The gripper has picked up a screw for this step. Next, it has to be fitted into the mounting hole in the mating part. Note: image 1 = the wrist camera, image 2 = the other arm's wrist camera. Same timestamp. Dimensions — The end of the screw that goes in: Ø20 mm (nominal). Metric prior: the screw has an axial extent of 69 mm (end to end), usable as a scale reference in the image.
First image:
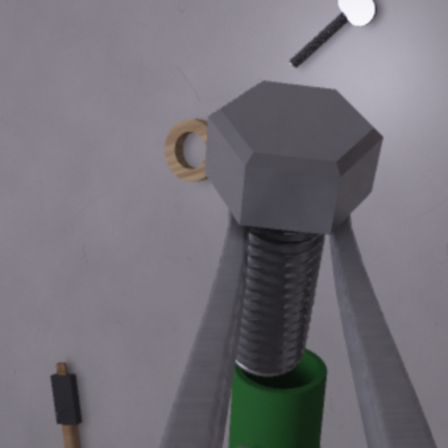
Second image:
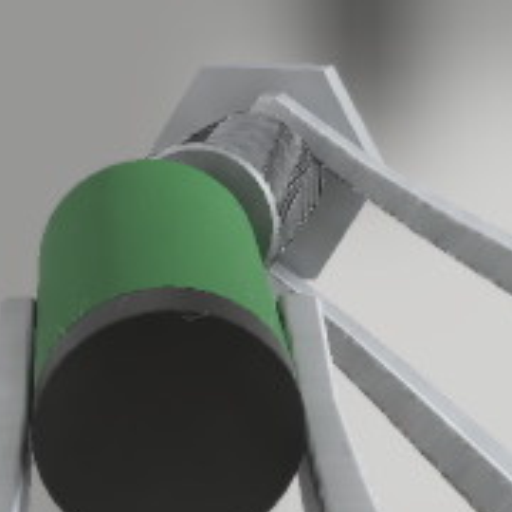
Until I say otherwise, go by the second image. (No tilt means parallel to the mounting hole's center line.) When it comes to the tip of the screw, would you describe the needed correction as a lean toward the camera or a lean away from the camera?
Away
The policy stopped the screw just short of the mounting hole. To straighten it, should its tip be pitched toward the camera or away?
Its tip should be pitched away from the camera.
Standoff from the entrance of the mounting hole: 8 mm
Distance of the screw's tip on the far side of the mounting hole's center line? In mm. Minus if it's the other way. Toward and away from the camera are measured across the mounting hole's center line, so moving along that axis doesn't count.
0
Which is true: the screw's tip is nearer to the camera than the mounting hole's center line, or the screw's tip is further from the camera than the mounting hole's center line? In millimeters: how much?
0 mm
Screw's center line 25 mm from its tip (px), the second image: (229, 197)
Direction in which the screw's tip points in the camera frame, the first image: [-0.13, 0.81, 0.57]
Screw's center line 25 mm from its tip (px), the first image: (275, 274)
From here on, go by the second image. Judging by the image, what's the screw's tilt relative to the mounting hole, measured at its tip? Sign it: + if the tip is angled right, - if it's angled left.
-12°
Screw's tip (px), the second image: (196, 225)
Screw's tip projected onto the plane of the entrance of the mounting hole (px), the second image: (202, 250)
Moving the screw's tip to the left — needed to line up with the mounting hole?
Yes
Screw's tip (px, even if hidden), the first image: (266, 346)
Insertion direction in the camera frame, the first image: [-0.08, 0.95, 0.29]
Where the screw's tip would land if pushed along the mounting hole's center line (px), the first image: (263, 375)
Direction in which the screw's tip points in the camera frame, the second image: [-0.16, 0.15, -0.98]
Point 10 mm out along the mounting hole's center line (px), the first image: (283, 332)
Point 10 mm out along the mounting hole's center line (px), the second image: (144, 230)
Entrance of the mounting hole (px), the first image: (280, 366)
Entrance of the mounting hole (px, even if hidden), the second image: (148, 261)
